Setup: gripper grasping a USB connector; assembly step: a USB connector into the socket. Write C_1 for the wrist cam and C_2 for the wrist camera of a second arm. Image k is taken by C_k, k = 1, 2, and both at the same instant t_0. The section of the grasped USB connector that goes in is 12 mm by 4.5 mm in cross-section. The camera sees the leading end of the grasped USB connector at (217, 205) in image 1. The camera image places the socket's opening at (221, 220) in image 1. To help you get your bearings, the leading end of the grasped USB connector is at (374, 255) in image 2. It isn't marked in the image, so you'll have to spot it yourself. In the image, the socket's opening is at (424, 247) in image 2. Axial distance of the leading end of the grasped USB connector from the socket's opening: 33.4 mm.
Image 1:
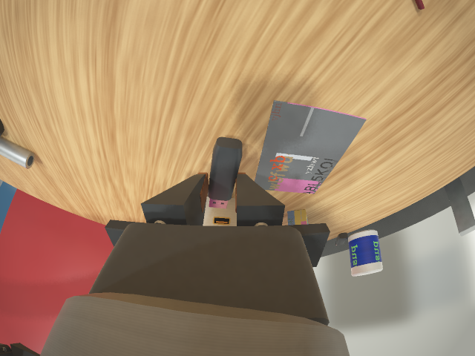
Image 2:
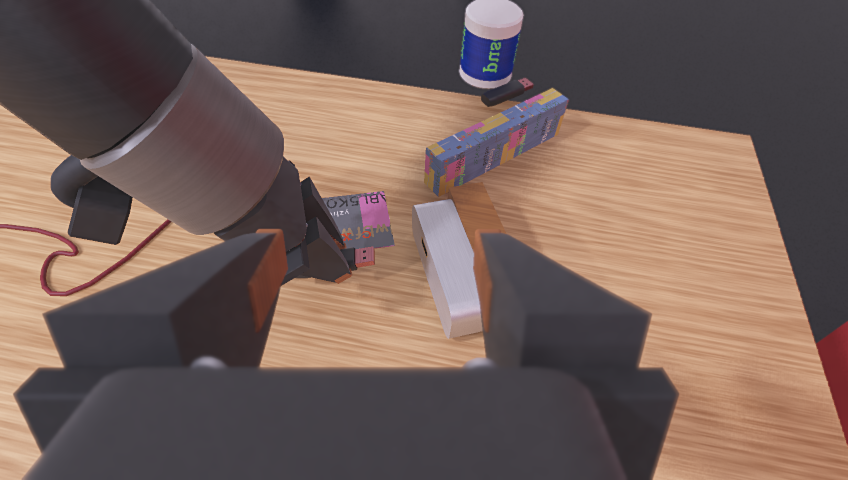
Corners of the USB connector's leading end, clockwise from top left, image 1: (209, 201), (226, 203), (226, 208), (208, 207)
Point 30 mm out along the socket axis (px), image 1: (218, 205)
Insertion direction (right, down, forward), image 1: [0.01, 0.54, 0.84]
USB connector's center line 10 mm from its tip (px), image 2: (358, 258)
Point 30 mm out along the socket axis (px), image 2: (379, 255)
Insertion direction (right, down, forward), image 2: [0.97, -0.18, 0.18]
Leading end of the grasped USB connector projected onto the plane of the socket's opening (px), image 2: (424, 246)
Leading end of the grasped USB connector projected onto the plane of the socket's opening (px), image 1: (221, 222)
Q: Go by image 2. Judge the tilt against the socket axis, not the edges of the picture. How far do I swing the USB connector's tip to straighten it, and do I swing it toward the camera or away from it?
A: 15°, away from the camera
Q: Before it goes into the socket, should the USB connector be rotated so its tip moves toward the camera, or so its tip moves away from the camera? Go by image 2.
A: It should be rotated so its tip moves away from the camera.
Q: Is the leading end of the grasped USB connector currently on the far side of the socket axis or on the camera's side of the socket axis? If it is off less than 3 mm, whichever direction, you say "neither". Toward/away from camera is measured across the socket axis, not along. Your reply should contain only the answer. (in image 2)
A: neither
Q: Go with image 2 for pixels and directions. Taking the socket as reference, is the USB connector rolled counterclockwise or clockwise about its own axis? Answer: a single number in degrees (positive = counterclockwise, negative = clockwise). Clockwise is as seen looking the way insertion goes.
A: 4
